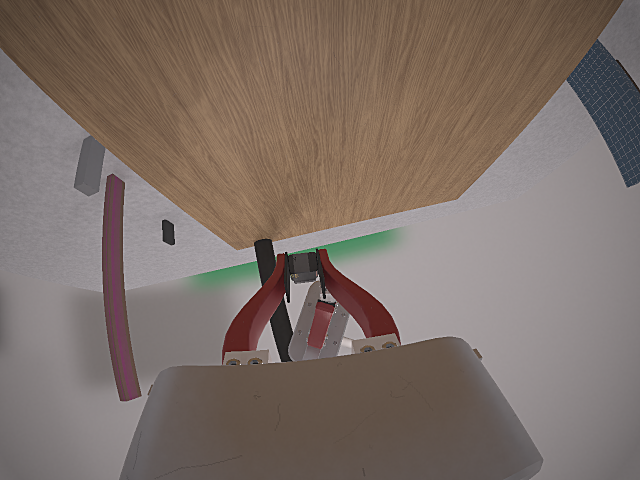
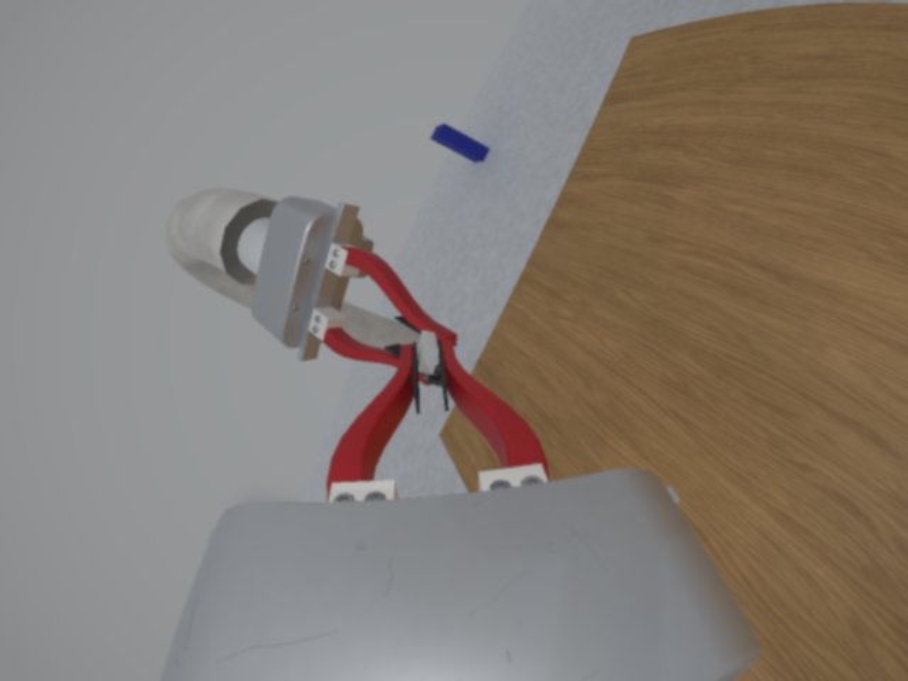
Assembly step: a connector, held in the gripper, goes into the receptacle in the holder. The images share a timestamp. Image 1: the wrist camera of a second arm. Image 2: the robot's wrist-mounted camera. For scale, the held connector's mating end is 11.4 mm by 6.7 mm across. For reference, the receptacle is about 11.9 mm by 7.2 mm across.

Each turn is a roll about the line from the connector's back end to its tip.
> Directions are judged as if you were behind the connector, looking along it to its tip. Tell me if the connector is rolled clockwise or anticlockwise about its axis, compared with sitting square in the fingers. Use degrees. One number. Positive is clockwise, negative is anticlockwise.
19
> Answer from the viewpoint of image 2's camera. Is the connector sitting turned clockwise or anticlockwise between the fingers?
Clockwise
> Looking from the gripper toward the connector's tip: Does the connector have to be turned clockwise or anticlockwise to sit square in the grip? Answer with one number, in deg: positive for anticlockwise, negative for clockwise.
19
